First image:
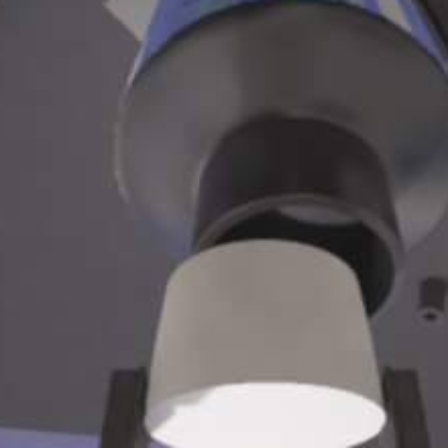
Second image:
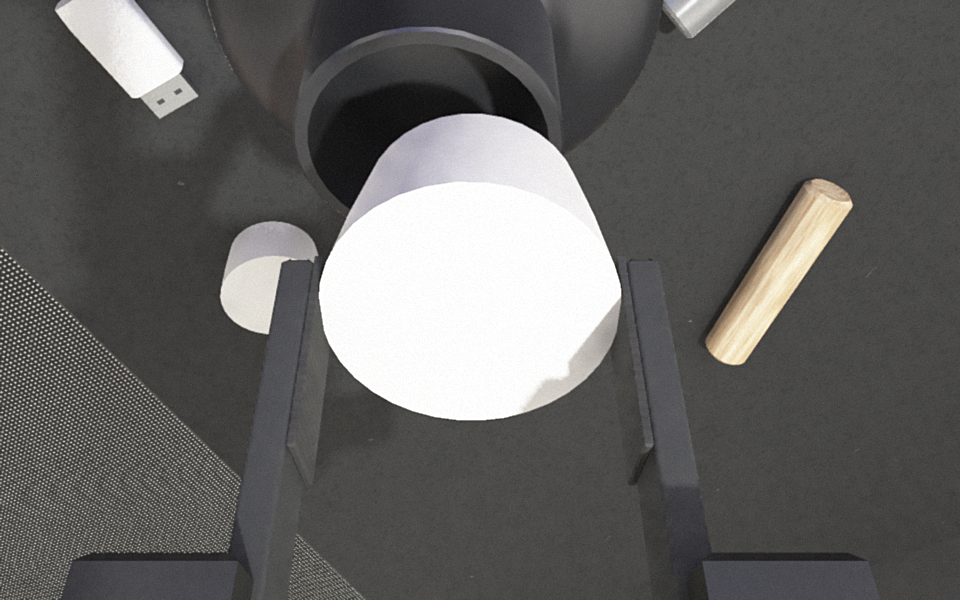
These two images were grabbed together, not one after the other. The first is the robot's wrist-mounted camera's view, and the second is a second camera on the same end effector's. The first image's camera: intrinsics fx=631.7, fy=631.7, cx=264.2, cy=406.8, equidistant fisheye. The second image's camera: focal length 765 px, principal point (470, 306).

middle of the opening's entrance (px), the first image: (298, 281)
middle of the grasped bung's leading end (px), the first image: (262, 293)
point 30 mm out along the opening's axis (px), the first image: (304, 429)
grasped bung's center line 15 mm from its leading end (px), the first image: (264, 380)
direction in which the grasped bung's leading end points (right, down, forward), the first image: [-0.01, -0.94, 0.33]
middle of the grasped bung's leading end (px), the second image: (472, 215)
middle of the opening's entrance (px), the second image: (428, 151)
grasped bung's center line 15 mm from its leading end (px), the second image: (470, 278)
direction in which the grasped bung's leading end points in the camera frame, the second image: [0.01, -0.62, 0.79]
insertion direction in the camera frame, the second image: [0.00, -0.78, 0.63]
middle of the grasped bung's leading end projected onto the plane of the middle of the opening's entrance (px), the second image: (472, 178)
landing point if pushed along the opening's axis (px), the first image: (262, 260)
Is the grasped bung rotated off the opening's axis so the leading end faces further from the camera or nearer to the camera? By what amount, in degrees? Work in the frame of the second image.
13° further
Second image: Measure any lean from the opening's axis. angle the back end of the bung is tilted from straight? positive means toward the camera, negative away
+13°
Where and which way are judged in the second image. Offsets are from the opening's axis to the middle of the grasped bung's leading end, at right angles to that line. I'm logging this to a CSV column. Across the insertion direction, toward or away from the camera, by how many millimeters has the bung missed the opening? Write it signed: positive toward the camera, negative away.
-4.9
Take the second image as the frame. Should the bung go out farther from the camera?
No
